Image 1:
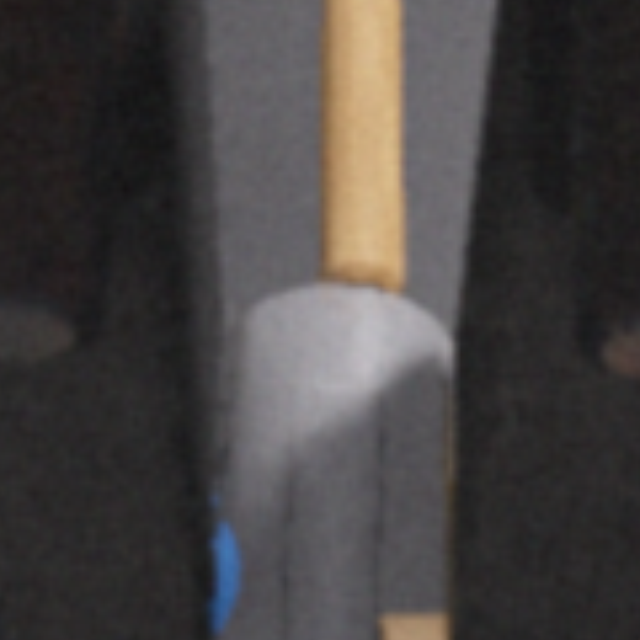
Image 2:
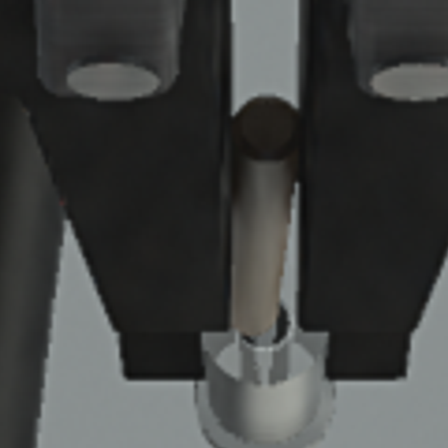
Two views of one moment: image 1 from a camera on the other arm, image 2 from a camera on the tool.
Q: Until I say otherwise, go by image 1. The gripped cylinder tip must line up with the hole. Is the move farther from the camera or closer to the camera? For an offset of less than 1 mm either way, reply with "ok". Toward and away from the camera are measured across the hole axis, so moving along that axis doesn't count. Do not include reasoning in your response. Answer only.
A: ok
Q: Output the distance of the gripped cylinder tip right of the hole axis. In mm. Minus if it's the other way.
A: 1
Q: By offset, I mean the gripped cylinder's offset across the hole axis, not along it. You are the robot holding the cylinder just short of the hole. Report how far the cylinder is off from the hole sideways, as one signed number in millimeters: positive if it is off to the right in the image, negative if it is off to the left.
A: +1 mm
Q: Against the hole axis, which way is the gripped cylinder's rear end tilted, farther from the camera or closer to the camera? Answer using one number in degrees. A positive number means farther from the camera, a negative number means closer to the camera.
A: 5
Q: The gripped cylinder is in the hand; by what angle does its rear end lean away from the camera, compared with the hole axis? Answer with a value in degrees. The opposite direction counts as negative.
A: 5
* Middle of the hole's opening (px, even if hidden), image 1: (338, 354)
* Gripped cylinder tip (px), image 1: (360, 299)
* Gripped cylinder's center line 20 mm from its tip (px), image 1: (360, 59)
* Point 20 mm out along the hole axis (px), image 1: (347, 86)
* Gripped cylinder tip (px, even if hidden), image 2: (252, 312)
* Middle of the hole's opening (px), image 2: (264, 322)
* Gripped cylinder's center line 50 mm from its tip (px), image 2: (263, 177)
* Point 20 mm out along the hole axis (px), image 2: (264, 259)
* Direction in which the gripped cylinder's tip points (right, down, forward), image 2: [-0.08, 0.22, 0.97]
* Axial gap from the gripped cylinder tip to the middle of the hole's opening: 4 mm
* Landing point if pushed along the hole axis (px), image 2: (252, 324)
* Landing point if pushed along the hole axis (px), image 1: (359, 358)
